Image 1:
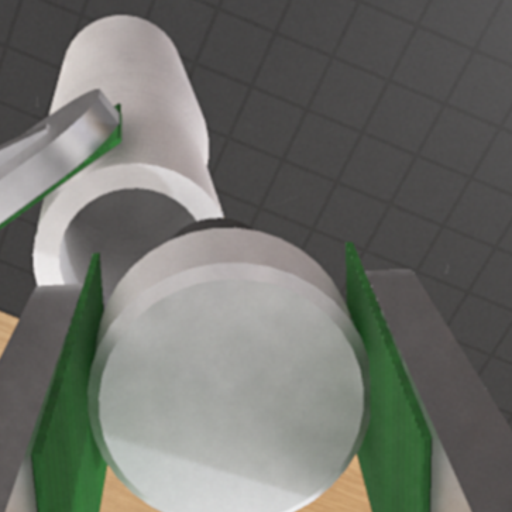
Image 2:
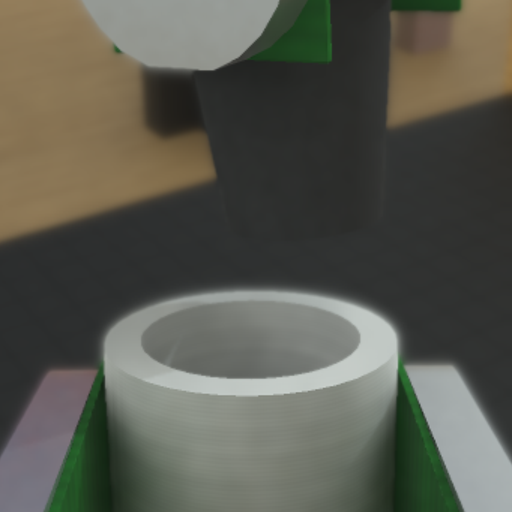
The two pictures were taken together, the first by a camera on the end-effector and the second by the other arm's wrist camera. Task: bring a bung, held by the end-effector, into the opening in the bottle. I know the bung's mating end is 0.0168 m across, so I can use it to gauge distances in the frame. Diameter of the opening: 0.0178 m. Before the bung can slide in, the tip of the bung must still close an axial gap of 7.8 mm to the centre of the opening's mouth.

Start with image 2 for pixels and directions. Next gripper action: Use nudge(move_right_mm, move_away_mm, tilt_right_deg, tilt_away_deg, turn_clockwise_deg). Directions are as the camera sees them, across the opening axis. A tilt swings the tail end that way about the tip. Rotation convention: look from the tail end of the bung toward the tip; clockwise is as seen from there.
nudge(-4.6, -8.1, 5, 1, 0)
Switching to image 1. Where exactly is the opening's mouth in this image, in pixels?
(133, 258)
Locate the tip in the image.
(216, 275)
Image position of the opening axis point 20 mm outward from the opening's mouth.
(138, 332)
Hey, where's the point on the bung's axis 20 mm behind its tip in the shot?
(225, 347)
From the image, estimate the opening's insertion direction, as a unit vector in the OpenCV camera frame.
[-0.11, -0.27, 0.96]
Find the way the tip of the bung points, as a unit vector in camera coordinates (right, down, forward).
[-0.04, -0.21, 0.98]
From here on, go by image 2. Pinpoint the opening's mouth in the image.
(250, 335)
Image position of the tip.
(304, 217)
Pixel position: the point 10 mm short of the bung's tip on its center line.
(294, 104)
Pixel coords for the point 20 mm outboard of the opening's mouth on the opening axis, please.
(247, 89)
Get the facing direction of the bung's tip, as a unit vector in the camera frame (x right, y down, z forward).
[0.10, 0.95, 0.28]
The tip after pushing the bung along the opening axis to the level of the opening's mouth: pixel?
(304, 303)
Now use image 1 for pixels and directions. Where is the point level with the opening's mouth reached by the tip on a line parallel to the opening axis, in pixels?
(210, 250)
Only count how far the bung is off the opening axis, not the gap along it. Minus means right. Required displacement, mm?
9 mm
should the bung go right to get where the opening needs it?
no
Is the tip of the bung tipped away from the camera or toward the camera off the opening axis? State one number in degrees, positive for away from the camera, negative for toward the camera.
3.8
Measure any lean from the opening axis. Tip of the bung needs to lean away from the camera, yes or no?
No
